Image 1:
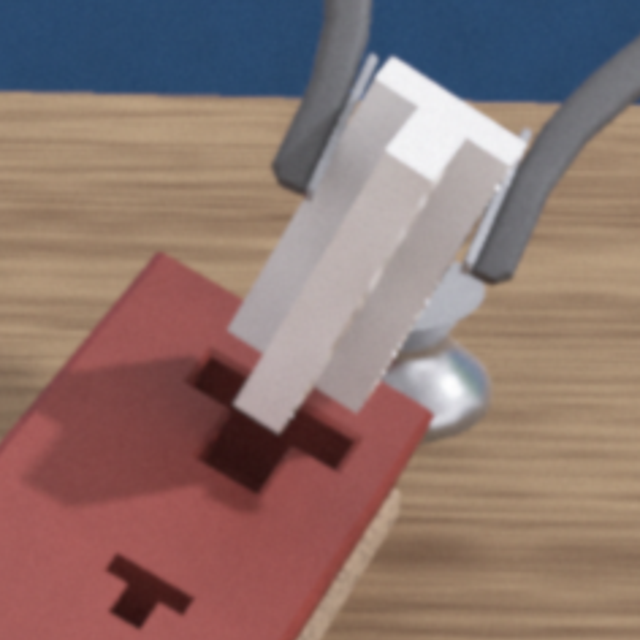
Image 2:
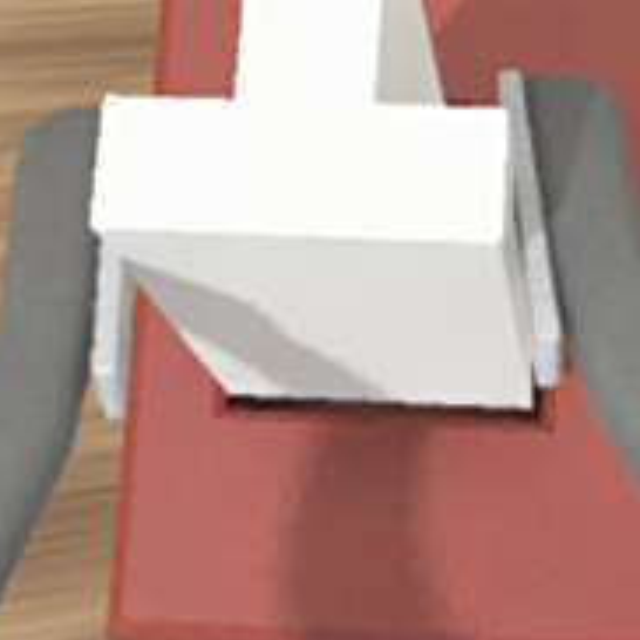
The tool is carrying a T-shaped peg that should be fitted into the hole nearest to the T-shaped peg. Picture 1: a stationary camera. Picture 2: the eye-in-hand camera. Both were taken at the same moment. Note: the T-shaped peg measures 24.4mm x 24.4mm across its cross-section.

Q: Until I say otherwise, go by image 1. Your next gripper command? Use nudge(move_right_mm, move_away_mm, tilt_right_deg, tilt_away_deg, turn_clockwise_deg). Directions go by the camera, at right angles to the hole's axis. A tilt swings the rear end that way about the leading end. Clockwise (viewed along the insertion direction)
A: nudge(0.2, -1.9, -2, 0, -1)
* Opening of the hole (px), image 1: (257, 433)
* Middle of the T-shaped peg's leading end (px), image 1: (283, 383)
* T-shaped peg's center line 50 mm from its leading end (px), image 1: (424, 149)
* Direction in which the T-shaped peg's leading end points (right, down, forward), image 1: [-0.48, 0.70, 0.52]
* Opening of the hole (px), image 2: (390, 257)
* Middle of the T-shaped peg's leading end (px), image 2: (387, 252)
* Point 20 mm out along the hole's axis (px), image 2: (377, 195)
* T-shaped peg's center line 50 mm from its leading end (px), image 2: (315, 57)
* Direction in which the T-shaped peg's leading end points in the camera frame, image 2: [0.09, 0.35, 0.93]
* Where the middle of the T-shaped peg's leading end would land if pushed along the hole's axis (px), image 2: (393, 278)
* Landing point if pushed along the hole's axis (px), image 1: (259, 426)
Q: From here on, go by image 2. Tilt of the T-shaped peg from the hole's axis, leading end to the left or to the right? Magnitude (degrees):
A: Right, 2.2 degrees
